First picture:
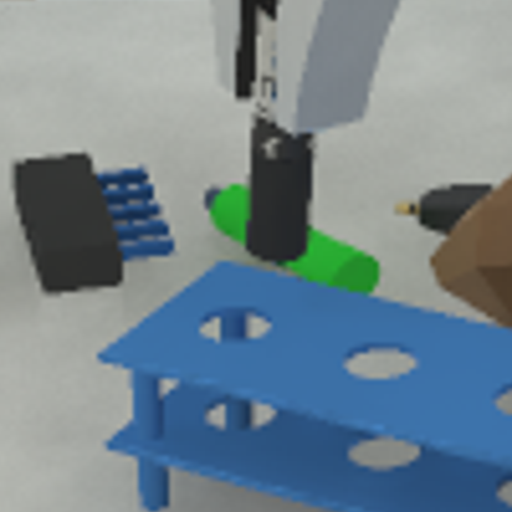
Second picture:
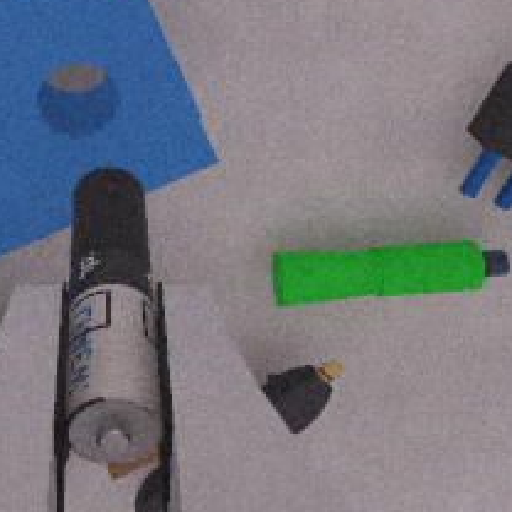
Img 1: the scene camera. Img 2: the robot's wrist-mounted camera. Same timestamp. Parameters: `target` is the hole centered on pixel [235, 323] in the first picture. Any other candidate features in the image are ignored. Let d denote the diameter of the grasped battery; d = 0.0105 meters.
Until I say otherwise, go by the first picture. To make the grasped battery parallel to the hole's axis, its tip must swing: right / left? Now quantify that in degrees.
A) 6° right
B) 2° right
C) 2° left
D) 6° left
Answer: A
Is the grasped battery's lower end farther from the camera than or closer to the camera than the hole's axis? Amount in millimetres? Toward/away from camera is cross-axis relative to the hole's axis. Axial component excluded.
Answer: Farther, 9.3 mm
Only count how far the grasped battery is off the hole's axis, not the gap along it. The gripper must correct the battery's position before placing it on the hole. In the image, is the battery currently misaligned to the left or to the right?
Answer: To the right
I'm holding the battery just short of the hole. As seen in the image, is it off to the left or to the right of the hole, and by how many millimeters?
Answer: To the right, 7.6 mm
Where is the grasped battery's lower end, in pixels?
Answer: (276, 250)
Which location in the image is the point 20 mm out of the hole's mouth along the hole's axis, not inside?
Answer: (228, 216)
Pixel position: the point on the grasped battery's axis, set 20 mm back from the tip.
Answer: (283, 142)
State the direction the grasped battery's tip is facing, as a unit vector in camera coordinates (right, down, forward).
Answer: [-0.07, 0.92, 0.40]
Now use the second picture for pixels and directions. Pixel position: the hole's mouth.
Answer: (78, 102)
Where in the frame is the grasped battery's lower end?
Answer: (108, 196)
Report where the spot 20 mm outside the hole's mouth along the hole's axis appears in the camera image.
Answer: (83, 164)
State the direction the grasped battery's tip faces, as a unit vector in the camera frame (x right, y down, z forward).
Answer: [-0.01, -0.51, 0.86]
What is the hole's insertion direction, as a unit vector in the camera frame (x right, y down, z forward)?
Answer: [-0.06, -0.44, 0.90]
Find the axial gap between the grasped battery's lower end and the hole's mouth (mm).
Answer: 8.5 mm
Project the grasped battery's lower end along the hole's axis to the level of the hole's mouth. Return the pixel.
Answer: (105, 168)
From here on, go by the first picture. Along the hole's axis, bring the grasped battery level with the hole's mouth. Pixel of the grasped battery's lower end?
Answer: (279, 295)
